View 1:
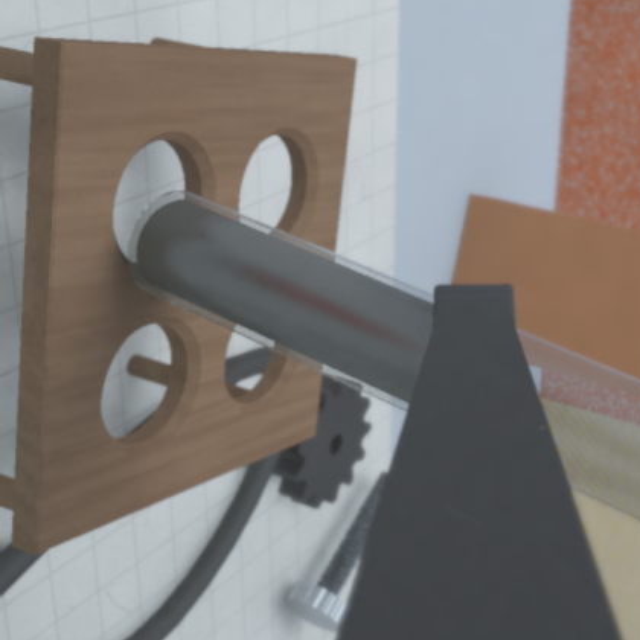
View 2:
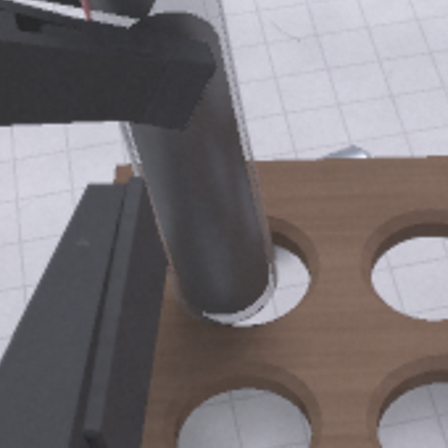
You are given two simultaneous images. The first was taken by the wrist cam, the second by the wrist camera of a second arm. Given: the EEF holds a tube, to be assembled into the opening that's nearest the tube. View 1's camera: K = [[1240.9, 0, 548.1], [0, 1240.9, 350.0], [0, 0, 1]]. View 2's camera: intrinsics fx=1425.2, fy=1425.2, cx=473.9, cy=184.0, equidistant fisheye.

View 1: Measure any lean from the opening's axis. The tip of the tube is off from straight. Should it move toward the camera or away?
toward

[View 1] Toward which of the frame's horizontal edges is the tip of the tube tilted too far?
Toward the top edge

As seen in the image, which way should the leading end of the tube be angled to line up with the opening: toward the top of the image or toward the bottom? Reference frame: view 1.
bottom

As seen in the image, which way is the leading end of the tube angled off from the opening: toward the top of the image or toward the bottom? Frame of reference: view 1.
top

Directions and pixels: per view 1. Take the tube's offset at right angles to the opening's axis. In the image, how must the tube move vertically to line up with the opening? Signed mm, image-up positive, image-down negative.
+6 mm

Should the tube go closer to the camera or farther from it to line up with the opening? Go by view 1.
Farther

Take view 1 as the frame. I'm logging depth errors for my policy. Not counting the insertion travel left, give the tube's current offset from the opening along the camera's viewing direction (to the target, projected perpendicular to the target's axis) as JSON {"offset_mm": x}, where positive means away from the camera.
{"offset_mm": -2}

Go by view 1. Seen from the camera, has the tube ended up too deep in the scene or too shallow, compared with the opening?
Too shallow
